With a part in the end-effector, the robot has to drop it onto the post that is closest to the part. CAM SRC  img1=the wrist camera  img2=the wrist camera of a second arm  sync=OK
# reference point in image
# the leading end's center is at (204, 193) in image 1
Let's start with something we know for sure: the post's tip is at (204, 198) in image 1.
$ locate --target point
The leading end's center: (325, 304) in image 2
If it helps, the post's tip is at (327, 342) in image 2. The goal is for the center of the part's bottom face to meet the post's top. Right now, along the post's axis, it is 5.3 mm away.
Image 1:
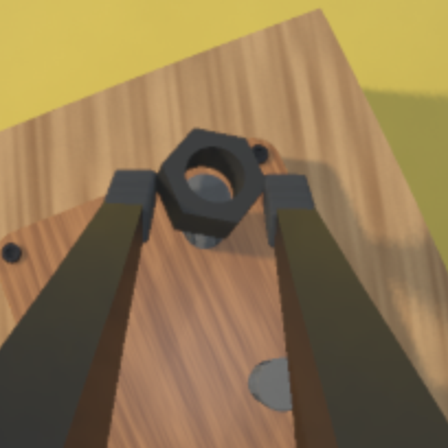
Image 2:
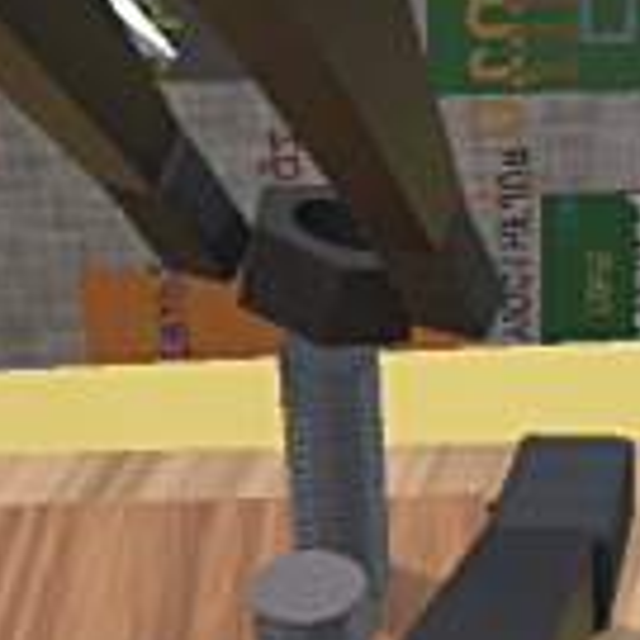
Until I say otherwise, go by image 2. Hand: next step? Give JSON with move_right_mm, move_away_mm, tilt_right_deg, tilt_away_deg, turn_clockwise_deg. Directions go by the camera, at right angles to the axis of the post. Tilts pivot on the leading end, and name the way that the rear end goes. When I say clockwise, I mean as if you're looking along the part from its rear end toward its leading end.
{"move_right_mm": 0.0, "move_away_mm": 0.0, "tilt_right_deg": -16, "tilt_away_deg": -4, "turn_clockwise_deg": 0}
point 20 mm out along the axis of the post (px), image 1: (204, 177)
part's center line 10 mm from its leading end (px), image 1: (215, 174)
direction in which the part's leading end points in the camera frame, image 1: [-0.21, 0.42, 0.88]
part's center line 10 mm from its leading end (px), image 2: (345, 226)
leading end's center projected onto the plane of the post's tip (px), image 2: (327, 342)
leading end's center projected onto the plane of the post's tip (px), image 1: (204, 198)
